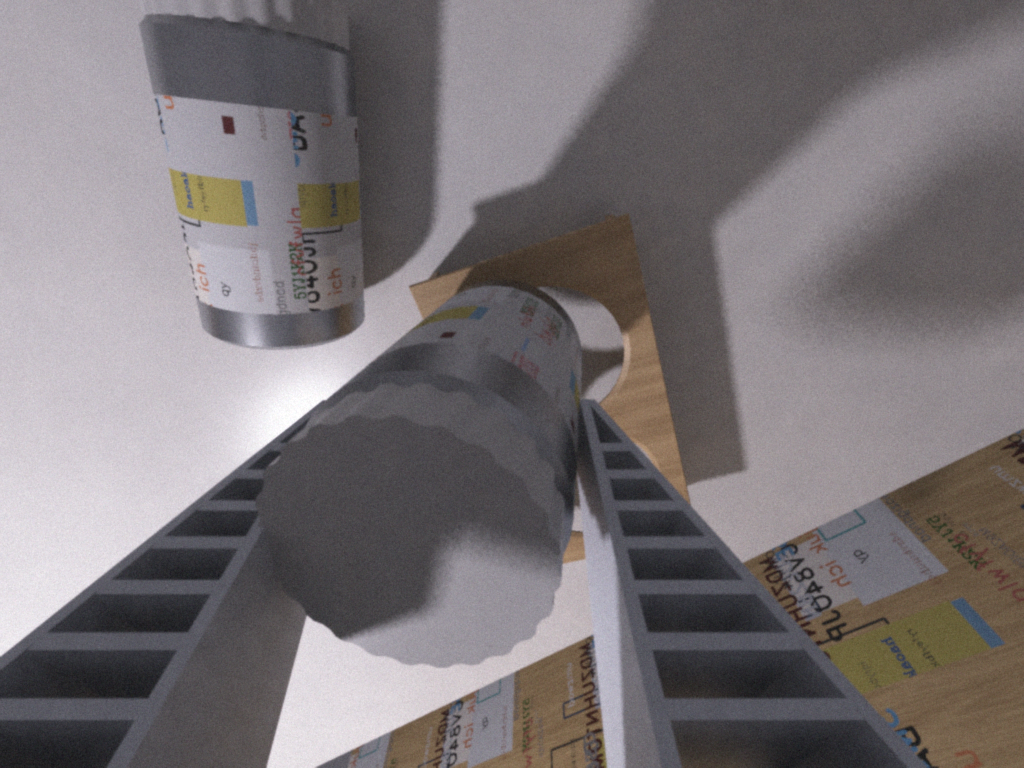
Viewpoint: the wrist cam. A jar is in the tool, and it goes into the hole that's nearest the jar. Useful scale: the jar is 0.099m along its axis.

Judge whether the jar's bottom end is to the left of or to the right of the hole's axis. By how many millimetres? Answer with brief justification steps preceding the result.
Leading end at (504, 356), hole at (549, 359)
Gap along the axis ≈ 10.5 mm
Pushed straight in, it lands at (505, 344)
Its miss has a component of 44.2 px to the left
Scale that way ≈ 2.67 px/mm
Offset = 44.2 / 2.67 = 16.6 mm
Answer: left, 16.6 mm
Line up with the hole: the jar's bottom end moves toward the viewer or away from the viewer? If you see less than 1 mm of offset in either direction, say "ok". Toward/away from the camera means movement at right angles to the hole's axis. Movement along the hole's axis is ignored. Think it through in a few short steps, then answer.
Leading end at (504, 356), hole at (549, 359)
Gap along the axis ≈ 10.5 mm
Pushed straight in, it lands at (505, 344)
Its miss has a component of 15.2 px toward the viewer
Scale that way ≈ 2.45 px/mm
Offset = 15.2 / 2.45 = 6.2 mm
Answer: away
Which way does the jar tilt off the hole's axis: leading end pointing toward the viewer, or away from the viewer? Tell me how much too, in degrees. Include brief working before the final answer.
Leading end at (504, 356)
50 mm back along its center line: (471, 420)
If it were straight, that would be at (495, 435)
The difference has a component of 13.5 px toward the viewer
At about 3.26 px/mm, that's 13.5 / 3.26 = 4.1 mm
Its rear end leans asin(4.1 / 50) = 5° that way, so its leading end points away from the viewer
Answer: away, 5 degrees
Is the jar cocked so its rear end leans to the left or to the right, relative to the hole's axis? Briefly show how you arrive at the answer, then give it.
Leading end at (504, 356)
50 mm back along its center line: (471, 420)
If it were straight, that would be at (495, 435)
The difference has a component of 23.0 px to the left
At about 3.86 px/mm, that's 23.0 / 3.86 = 6.0 mm
Its rear end leans asin(6.0 / 50) = 7° that way, so its leading end points to the right
Answer: left
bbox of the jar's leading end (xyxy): [435, 284, 576, 419]
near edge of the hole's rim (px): (552, 287)
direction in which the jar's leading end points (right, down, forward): [0.15, -0.38, 0.91]
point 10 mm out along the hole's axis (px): (550, 371)
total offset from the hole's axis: 17.7 mm
